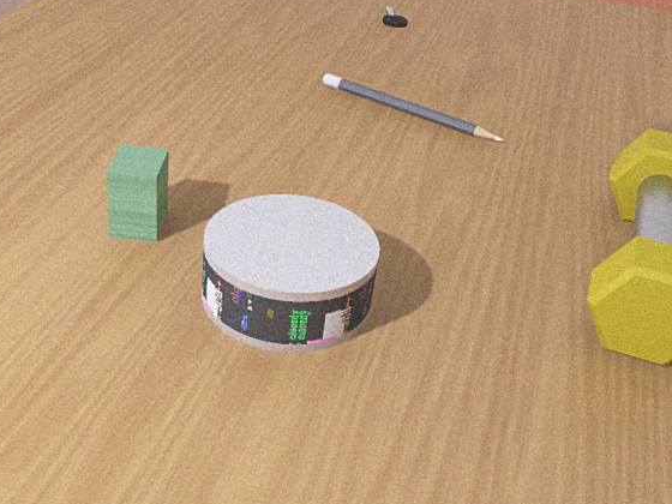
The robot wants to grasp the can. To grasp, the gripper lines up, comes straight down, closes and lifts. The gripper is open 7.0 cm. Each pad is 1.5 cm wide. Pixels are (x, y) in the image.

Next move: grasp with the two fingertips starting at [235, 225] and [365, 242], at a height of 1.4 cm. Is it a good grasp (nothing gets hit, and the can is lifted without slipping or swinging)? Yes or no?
No
